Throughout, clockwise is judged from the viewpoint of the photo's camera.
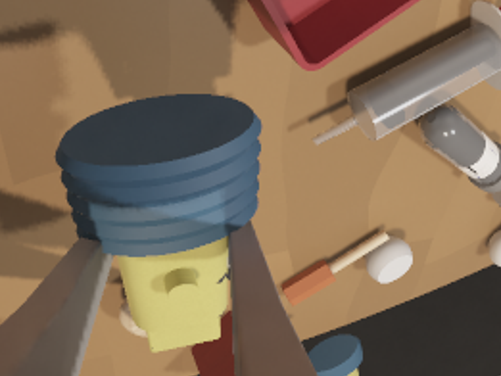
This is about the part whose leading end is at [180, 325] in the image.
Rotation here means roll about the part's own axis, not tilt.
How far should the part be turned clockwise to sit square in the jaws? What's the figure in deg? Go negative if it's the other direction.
13
